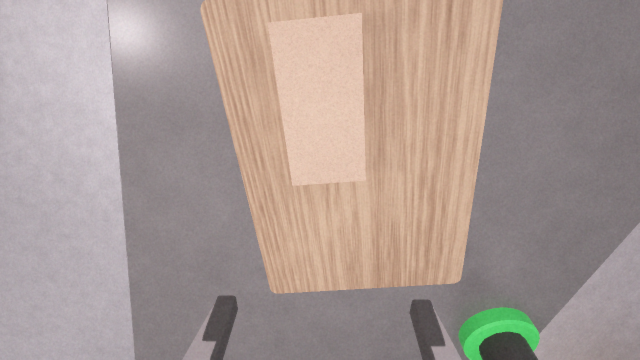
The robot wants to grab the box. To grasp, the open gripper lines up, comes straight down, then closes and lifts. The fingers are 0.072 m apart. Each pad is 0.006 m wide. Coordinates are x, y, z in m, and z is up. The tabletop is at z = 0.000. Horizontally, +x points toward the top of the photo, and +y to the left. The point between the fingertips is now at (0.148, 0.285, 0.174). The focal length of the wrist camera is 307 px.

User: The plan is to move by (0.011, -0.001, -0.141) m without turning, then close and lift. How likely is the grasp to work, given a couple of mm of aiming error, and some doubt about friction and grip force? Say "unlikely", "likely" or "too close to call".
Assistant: likely

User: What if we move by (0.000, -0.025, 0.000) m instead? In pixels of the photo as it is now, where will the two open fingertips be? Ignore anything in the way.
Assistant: (296, 303) and (470, 307)

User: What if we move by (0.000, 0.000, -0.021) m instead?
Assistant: (248, 265) and (399, 268)
